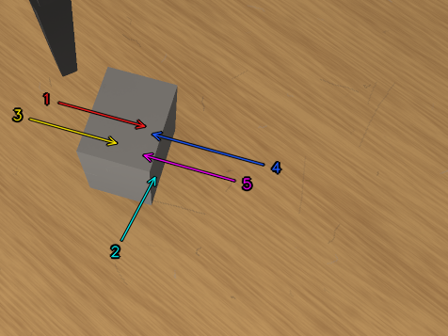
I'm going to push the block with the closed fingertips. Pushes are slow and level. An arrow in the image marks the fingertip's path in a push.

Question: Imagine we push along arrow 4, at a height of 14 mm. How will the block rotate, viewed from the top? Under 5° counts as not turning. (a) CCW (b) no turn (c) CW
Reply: a

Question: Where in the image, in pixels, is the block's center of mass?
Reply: (130, 139)

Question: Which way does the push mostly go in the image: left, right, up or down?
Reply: left
